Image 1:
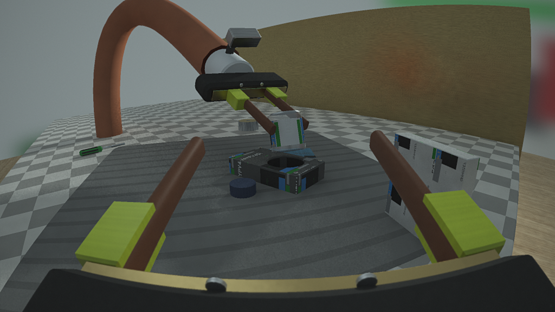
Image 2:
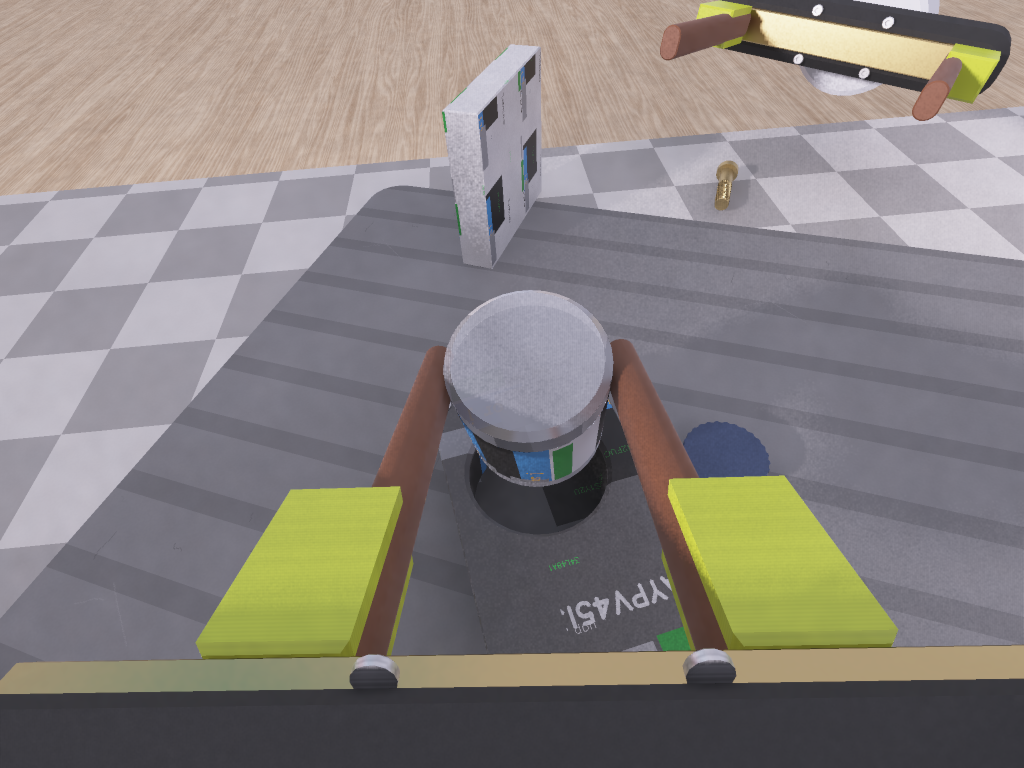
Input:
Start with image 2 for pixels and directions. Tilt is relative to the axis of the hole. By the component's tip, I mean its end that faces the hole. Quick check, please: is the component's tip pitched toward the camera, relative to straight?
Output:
No

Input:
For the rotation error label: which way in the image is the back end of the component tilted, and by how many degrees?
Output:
Left, 3°

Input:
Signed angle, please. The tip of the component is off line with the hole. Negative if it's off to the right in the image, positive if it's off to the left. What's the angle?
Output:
-3°

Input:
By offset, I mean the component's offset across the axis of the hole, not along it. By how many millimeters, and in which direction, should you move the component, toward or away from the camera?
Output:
6.9 mm toward the camera
